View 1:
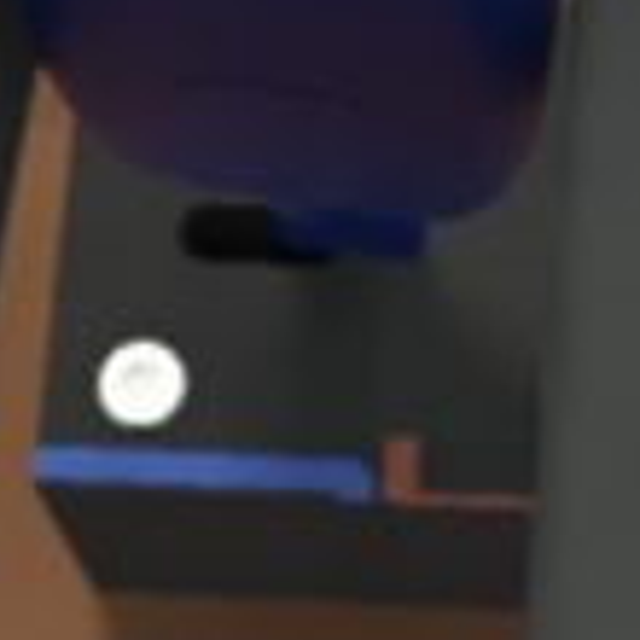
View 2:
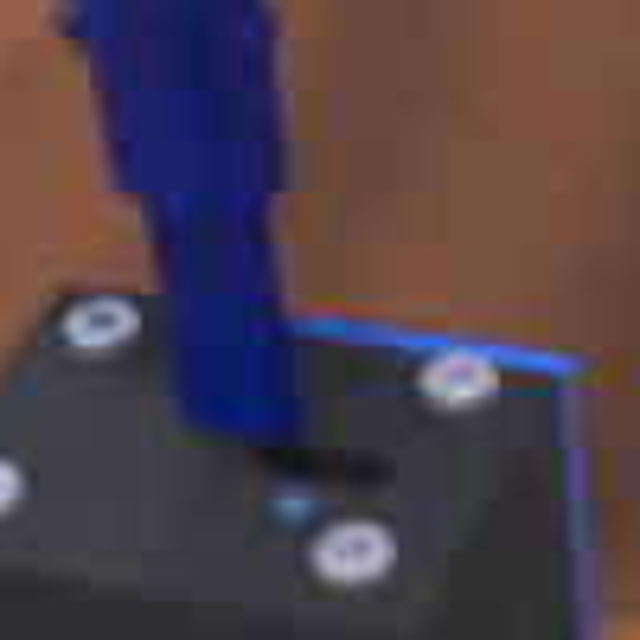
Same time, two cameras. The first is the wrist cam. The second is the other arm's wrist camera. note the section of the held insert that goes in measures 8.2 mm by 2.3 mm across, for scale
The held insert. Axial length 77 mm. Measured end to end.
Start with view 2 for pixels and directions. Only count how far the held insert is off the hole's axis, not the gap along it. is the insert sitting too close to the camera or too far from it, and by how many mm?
too far from the camera, 2.7 mm
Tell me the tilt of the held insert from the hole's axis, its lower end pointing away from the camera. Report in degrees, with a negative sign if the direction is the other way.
-2
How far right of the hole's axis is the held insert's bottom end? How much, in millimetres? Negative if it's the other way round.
-4.5
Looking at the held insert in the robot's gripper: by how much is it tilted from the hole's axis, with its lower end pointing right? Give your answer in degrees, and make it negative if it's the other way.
0
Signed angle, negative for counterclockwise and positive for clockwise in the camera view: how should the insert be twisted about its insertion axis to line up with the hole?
-5°
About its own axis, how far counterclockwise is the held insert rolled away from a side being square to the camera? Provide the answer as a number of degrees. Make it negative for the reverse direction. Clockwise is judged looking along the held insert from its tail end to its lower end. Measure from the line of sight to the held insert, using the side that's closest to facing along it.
-34
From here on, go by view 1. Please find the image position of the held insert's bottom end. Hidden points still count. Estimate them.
[354, 234]
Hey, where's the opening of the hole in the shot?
[261, 234]
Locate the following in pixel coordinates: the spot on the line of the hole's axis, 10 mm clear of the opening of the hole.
[248, 184]
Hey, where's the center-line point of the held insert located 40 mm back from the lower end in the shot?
[325, 22]
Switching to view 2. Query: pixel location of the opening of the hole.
[323, 463]
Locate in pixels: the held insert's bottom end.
[242, 423]
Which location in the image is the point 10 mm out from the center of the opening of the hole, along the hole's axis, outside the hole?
[302, 327]
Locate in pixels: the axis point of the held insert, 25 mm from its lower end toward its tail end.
[179, 53]
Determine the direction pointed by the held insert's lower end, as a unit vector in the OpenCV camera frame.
[0.10, 0.71, 0.70]
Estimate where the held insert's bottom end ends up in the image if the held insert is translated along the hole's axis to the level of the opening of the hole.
[246, 449]
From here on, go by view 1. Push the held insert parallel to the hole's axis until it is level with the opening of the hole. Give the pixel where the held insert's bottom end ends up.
[355, 243]
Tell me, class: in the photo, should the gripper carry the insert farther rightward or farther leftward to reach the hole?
It should carry it farther leftward.
